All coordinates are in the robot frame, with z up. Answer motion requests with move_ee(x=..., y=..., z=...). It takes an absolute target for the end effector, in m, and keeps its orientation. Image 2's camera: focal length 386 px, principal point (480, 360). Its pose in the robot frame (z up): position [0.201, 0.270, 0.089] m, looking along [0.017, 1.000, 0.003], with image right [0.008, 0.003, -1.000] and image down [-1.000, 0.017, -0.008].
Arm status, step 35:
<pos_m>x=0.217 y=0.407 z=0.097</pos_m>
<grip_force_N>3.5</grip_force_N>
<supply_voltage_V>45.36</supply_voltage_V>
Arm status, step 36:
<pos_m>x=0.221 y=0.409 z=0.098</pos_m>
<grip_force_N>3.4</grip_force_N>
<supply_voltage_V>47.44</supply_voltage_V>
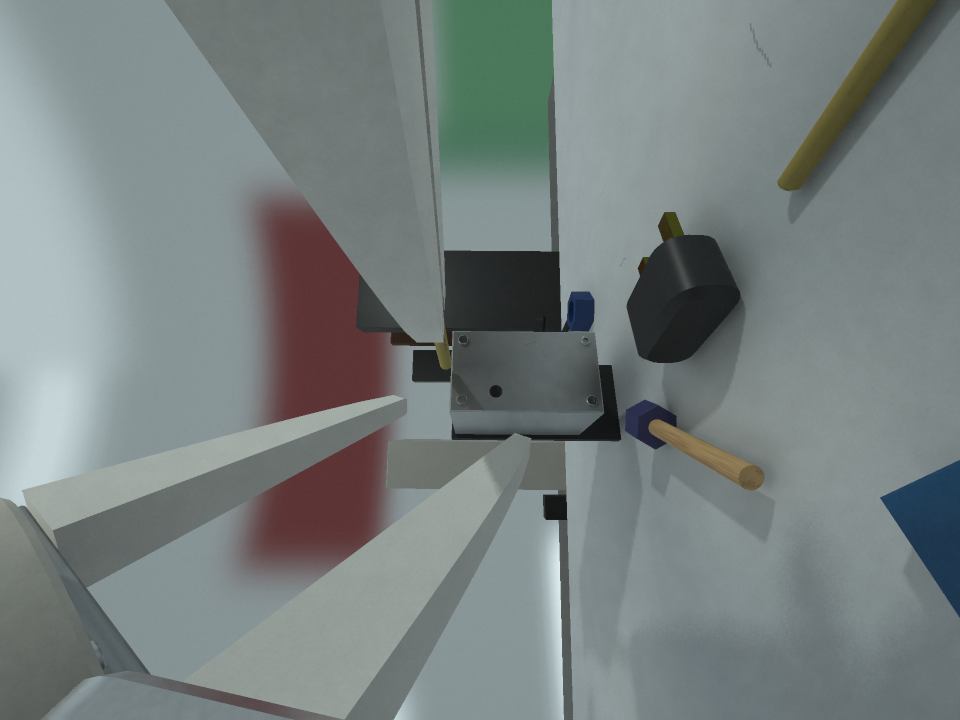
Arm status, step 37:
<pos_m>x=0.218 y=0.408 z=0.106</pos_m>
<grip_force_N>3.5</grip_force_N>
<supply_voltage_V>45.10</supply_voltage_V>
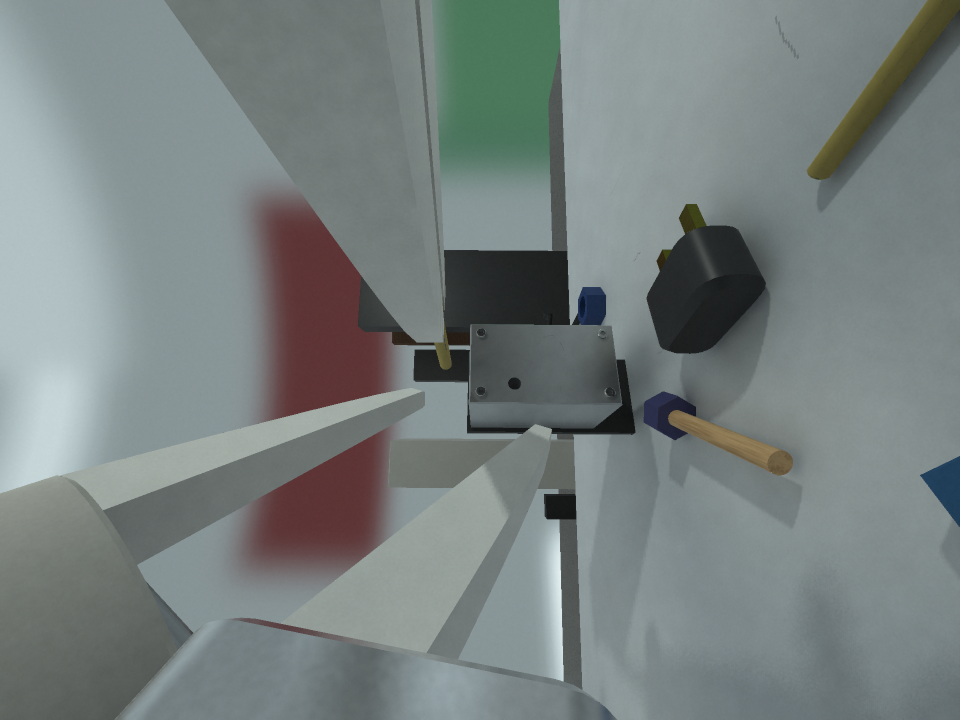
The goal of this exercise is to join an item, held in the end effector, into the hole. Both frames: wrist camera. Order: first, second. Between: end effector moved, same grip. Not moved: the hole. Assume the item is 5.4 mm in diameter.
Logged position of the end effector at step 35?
x=0.217 y=0.407 z=0.097

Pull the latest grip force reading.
3.5 N
